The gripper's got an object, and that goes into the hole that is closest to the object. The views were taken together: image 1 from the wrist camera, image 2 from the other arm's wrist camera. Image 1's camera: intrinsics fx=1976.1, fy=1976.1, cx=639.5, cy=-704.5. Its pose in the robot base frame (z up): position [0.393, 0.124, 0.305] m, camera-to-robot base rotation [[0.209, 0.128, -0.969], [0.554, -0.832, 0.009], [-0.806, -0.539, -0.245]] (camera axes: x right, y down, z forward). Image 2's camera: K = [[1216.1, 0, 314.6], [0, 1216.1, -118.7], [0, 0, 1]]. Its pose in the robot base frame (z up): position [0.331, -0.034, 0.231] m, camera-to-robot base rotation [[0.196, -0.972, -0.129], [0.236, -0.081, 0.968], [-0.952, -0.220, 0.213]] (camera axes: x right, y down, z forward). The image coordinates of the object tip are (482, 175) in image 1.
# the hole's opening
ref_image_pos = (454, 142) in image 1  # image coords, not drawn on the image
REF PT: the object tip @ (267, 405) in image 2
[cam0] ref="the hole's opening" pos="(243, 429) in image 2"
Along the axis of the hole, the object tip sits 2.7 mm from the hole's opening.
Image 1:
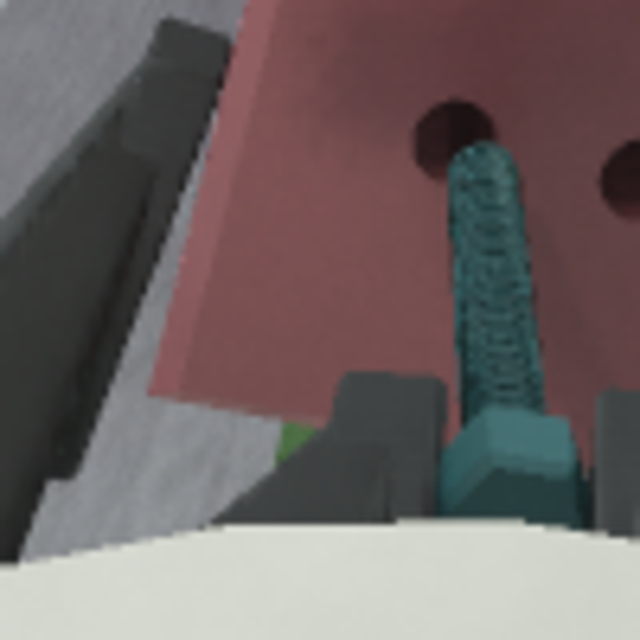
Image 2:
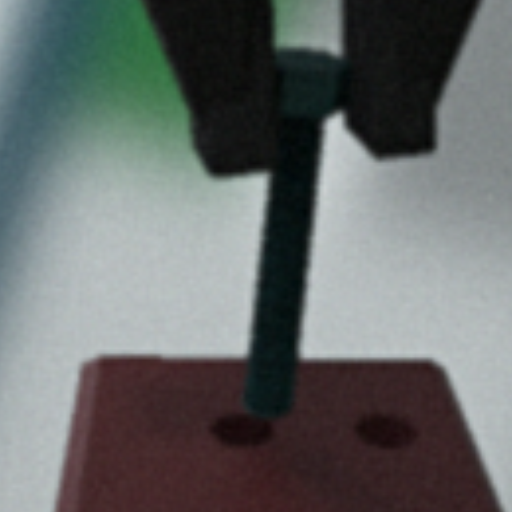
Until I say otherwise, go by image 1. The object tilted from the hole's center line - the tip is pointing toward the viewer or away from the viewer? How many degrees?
Toward, 3 deg
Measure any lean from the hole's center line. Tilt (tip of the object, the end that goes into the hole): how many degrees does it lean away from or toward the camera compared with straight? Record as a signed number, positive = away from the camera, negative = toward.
-3°
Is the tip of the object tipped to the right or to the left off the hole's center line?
Left
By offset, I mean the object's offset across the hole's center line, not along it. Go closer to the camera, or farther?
Closer.
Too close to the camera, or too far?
Too far.
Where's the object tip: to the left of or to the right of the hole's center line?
Right
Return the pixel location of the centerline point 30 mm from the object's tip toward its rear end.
(509, 487)
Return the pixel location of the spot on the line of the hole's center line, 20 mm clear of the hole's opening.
(456, 304)
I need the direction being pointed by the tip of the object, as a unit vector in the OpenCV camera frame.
[-0.13, -0.11, 0.99]
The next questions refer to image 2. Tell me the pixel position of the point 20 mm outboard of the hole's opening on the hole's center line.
(256, 222)
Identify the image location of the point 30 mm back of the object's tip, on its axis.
(303, 94)
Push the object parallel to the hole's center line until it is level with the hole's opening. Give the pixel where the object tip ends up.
(265, 433)
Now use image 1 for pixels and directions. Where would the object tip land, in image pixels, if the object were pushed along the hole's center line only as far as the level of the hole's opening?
(482, 155)
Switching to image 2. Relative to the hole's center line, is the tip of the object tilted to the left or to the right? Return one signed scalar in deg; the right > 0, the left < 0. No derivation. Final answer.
-3
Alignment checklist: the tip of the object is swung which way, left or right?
left
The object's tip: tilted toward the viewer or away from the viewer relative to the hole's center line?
Away
